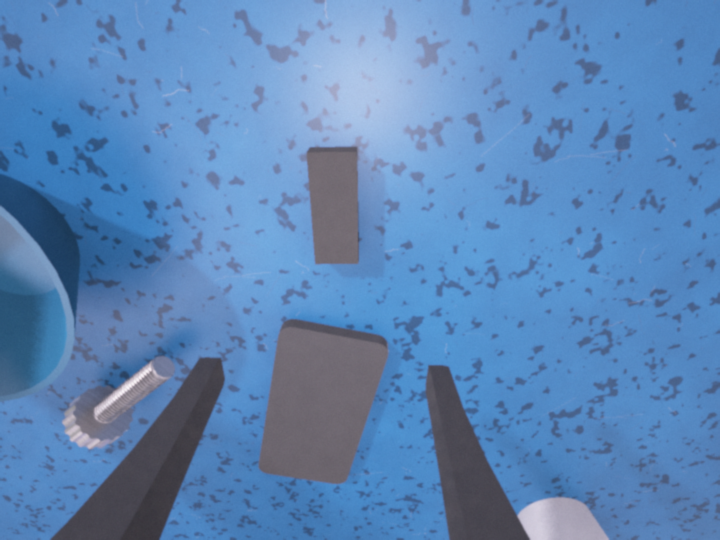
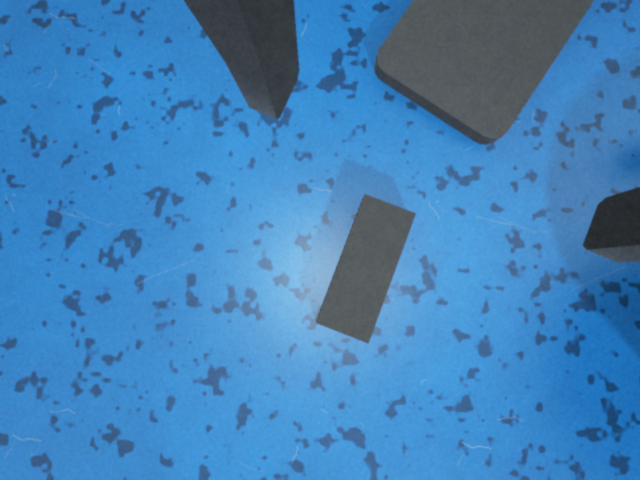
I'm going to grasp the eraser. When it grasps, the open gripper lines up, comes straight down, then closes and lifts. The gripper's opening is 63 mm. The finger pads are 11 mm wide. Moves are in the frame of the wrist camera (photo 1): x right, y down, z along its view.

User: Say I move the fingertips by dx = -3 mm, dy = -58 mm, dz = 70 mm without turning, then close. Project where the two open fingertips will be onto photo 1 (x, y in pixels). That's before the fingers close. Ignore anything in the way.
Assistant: [267, 212] and [395, 216]

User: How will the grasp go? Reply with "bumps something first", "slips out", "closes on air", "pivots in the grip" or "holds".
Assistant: closes on air
